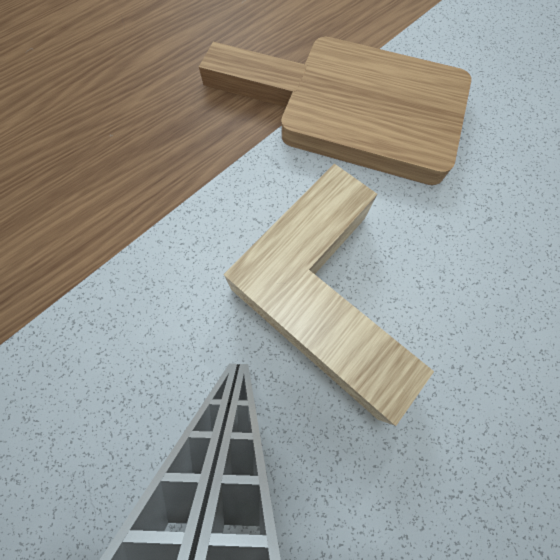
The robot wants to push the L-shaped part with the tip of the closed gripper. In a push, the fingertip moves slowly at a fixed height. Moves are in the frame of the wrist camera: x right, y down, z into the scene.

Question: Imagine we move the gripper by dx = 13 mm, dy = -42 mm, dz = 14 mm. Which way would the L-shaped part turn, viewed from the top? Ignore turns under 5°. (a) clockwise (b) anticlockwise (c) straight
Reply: a

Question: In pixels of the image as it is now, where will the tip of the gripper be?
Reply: (267, 286)
